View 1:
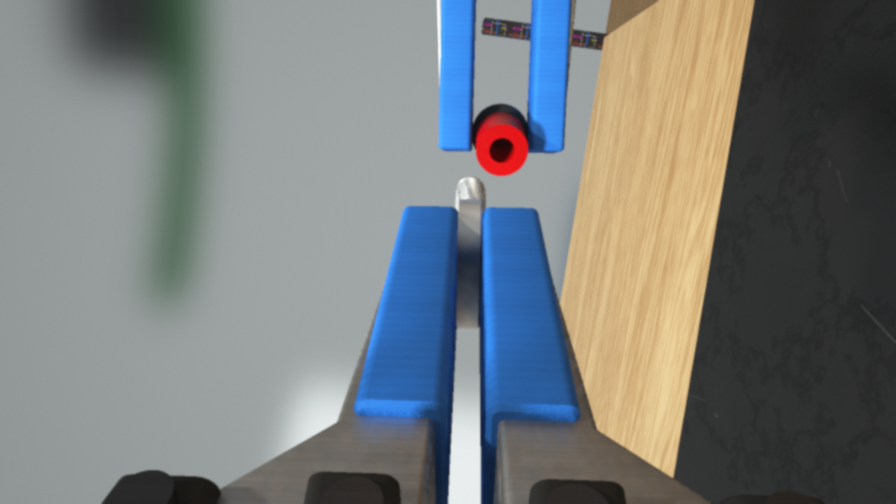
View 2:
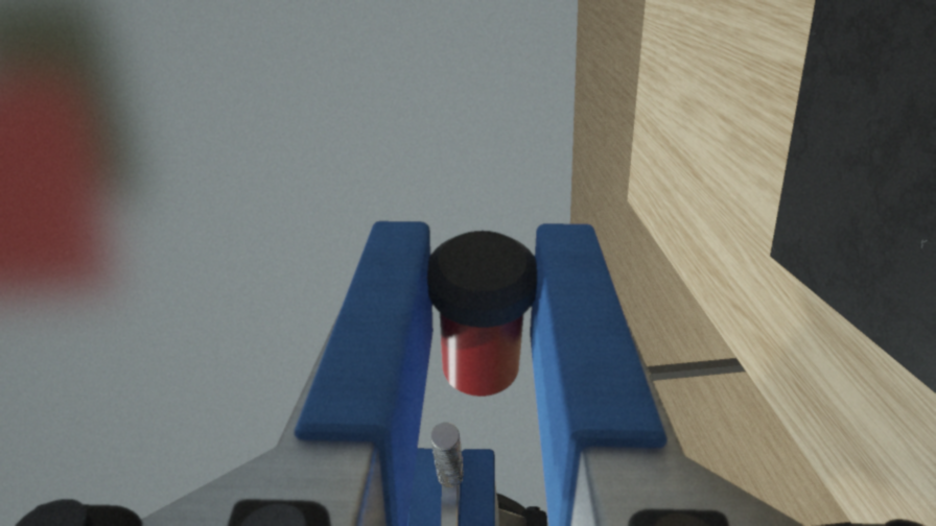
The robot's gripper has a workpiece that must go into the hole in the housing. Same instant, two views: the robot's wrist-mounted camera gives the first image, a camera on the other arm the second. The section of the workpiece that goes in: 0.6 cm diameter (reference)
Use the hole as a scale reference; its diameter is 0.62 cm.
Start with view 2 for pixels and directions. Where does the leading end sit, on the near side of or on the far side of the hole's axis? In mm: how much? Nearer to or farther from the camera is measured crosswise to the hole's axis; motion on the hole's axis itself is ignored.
2.4 mm to the far side
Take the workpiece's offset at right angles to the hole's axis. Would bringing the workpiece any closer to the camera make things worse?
No
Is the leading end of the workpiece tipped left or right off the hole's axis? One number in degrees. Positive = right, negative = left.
-1.4
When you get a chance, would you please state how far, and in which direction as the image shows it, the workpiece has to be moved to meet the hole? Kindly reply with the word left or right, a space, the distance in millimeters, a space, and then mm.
right 6.8 mm
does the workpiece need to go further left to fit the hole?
no
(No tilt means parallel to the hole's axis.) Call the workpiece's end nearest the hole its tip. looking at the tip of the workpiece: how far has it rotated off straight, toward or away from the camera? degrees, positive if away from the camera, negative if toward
-6.7°
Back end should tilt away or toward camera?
toward
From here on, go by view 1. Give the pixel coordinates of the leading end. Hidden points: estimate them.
(471, 189)
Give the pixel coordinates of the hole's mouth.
(501, 150)
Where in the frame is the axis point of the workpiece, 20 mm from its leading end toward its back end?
(470, 235)
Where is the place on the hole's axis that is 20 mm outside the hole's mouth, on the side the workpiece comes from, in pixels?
(504, 172)
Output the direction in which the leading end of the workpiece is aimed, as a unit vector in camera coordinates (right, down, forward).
[0.04, -0.51, 0.86]
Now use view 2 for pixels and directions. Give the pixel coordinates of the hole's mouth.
(480, 363)
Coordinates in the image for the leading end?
(445, 435)
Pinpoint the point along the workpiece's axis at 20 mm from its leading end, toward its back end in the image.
(450, 471)
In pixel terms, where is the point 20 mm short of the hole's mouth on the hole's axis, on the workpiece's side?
(479, 427)
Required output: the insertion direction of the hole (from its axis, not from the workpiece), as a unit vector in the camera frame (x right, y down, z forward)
[0.00, -0.71, -0.70]
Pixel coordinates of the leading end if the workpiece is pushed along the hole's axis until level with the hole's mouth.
(440, 353)
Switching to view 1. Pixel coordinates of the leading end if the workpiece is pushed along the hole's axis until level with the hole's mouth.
(473, 158)
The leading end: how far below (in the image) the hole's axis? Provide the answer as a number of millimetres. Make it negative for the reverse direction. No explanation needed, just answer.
1.9
